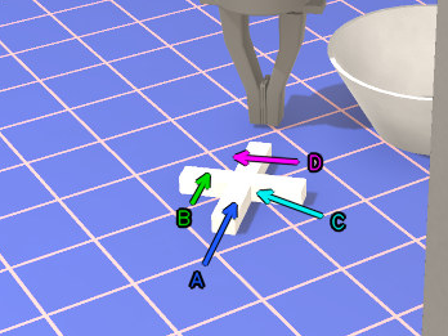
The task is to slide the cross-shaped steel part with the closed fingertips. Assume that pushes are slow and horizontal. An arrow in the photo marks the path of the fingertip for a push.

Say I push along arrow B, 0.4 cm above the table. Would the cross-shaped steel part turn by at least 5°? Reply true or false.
true
